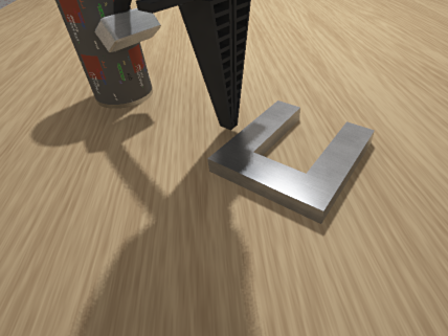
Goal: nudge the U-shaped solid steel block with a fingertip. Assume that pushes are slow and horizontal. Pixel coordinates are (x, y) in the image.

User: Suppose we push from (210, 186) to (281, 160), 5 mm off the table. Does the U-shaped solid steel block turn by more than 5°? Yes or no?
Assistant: No
